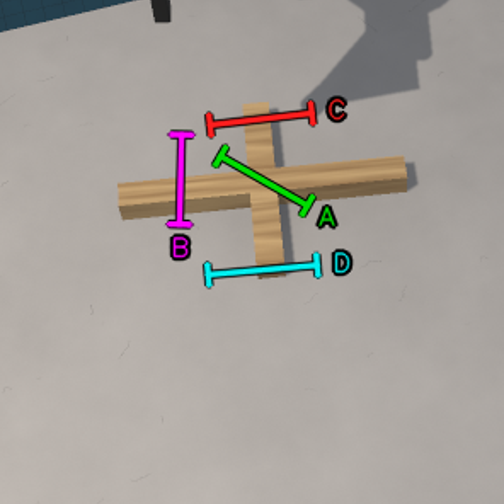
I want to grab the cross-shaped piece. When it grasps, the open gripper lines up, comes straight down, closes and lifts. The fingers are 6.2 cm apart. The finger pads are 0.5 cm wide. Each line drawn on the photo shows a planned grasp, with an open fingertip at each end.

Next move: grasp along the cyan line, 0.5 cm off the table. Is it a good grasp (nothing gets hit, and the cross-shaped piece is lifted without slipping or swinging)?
Yes
